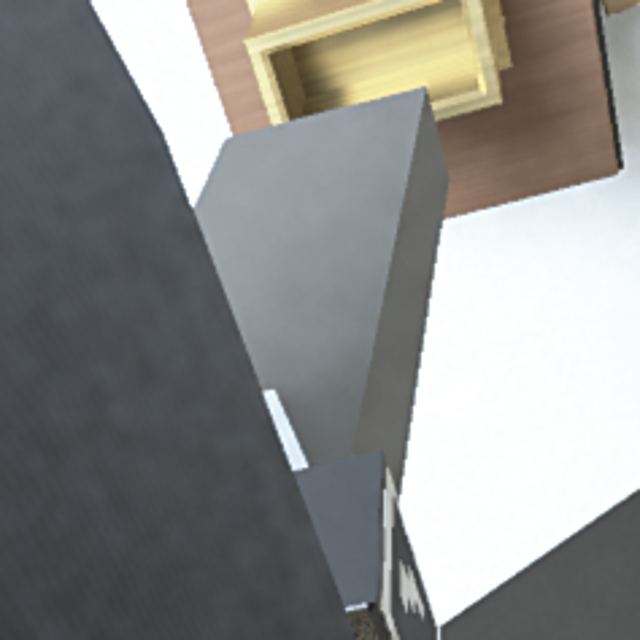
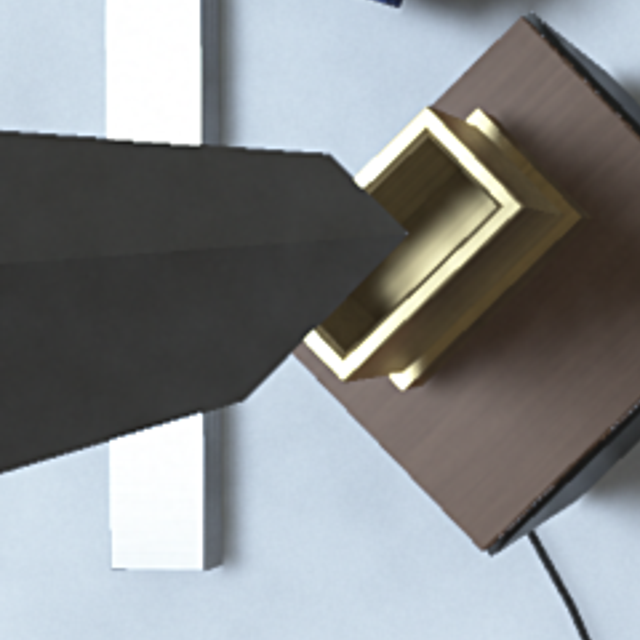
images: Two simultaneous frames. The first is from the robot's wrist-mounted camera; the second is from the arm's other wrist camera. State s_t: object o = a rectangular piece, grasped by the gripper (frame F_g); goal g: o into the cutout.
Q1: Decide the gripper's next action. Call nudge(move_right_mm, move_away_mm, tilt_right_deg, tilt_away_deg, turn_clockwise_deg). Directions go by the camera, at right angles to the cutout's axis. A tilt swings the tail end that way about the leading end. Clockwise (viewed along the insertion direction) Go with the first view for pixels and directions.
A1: nudge(3.7, -4.4, 3, -4, 0)
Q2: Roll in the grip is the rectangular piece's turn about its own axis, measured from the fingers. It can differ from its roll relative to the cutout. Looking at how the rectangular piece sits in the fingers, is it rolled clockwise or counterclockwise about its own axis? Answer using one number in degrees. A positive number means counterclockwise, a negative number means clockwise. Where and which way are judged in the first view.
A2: 0
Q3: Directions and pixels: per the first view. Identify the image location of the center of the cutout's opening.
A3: x=373, y=73
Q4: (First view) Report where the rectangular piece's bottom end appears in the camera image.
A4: x=337, y=154
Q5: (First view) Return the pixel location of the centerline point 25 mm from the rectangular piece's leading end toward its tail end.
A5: x=314, y=233
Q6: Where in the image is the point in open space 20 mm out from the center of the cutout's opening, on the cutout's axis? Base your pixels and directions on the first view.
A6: x=368, y=117
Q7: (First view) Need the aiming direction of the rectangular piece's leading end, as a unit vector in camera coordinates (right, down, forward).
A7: [0.14, -0.71, 0.69]
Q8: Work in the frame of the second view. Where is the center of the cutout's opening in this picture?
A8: x=384, y=244
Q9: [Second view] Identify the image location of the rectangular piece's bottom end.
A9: x=291, y=278
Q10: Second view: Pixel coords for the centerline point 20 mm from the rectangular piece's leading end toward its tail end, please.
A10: x=203, y=289
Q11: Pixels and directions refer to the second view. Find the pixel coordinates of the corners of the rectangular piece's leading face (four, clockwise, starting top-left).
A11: x=334, y=166, x=399, y=233, x=249, y=386, x=185, y=321
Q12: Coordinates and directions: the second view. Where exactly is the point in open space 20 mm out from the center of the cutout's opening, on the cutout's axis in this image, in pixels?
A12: x=324, y=238
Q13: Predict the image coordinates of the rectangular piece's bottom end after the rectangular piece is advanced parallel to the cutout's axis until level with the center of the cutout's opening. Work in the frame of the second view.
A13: x=371, y=280
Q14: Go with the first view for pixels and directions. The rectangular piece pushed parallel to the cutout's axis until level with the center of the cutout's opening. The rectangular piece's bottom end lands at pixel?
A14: x=347, y=97
